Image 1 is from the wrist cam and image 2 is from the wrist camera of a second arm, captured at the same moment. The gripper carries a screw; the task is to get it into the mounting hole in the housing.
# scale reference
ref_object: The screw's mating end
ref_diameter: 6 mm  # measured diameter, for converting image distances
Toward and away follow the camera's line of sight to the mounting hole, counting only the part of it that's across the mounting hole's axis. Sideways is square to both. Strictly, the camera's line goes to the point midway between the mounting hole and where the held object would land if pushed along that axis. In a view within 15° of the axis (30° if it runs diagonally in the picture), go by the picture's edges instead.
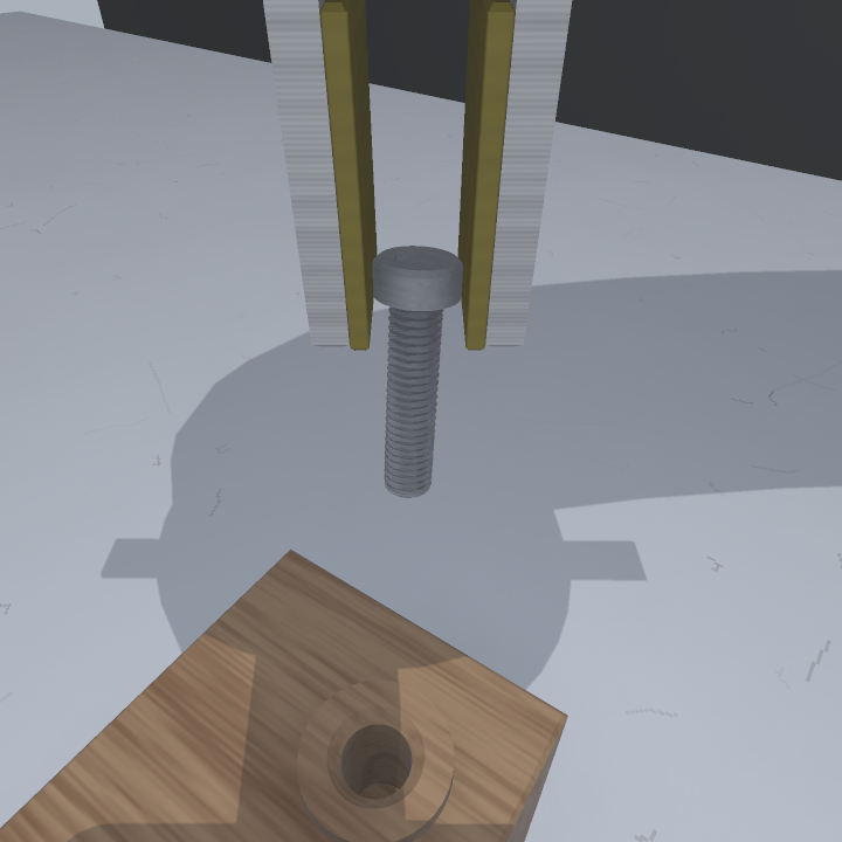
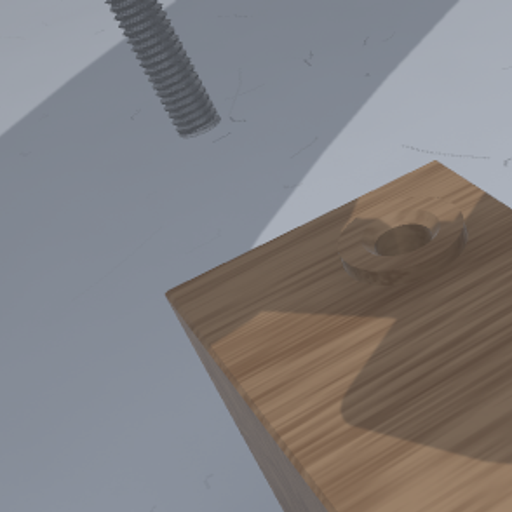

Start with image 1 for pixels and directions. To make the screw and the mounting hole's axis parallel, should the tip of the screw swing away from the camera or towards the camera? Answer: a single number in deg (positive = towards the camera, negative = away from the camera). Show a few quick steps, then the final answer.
Tip at (407, 484)
20 mm back along its center line: (414, 338)
If it were straight, that would be at (407, 350)
The difference has a component of 14.2 px away from the camera
At about 5.12 px/mm, that's 14.2 / 5.12 = 2.8 mm
Its back end leans asin(2.8 / 20) = 8° that way, so its tip points towards the camera
=> -8

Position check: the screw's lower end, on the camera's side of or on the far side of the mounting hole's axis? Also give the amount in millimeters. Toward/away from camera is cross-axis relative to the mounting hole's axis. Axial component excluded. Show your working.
Image 1: tip at (407, 484), mounting hole at (376, 754)
Image 2: tip at (200, 128), mounting hole at (400, 232)
Let g be the gap along the axis, d the offset away from image 1's camera, and s the offset to the right in image 1
s ≈ 4.3 mm
In image 1 it looks 29.6 mm out along the axis: 0.38 g + 0.92 d - 0.07 s = 29.6
In image 2 it looks 19.7 mm out along the axis: 0.86 g + 0.28 d + 0.43 s = 19.7
Solving: g = 11.8 mm, d = 27.6 mm
=> Far side, 27.6 mm

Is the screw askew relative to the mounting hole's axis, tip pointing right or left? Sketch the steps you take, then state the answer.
Tip at (407, 484)
20 mm back along its center line: (414, 338)
If it were straight, that would be at (407, 350)
The difference has a component of 8.0 px right
At about 9.33 px/mm, that's 8.0 / 9.33 = 0.9 mm
Its back end leans asin(0.9 / 20) = 3° that way, so its tip points left
=> Left
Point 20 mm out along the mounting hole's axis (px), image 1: (368, 651)
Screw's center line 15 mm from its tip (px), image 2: (139, 12)
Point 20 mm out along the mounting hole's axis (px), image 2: (354, 81)
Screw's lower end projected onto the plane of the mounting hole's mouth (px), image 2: (235, 205)
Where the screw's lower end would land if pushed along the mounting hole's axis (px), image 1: (407, 544)

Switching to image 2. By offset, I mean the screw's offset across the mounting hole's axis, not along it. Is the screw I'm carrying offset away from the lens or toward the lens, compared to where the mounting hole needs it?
It's offset away from the lens.

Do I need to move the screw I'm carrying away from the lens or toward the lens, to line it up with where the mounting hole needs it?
I need to move it toward the lens.
